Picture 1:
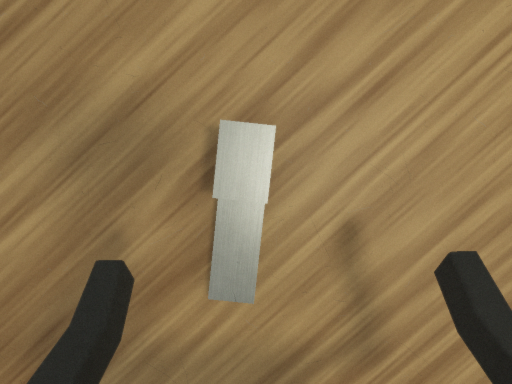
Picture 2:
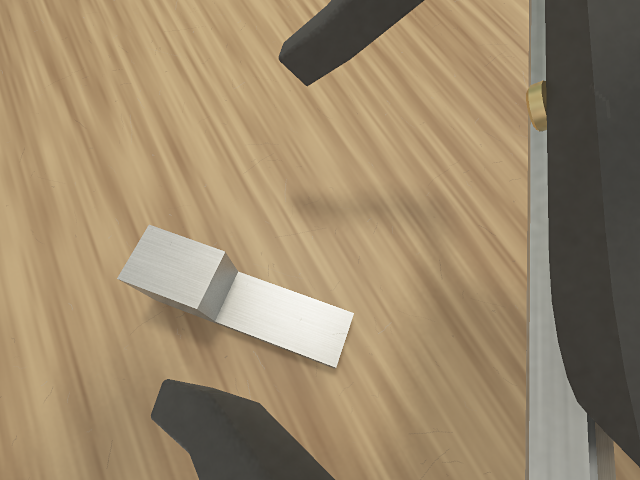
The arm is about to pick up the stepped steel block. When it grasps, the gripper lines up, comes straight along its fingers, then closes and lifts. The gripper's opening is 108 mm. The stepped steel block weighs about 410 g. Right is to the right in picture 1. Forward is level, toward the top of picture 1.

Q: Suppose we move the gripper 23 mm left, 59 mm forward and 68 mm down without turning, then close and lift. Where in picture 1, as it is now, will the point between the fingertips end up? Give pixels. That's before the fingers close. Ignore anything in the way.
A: (231, 119)

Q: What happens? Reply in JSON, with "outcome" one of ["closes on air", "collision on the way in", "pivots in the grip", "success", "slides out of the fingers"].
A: {"outcome": "success"}

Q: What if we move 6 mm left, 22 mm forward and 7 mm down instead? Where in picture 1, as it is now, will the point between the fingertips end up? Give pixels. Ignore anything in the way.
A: (266, 200)

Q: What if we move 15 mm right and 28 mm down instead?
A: (315, 248)

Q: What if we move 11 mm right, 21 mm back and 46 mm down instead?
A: (299, 281)

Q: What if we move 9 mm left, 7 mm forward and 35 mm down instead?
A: (259, 228)
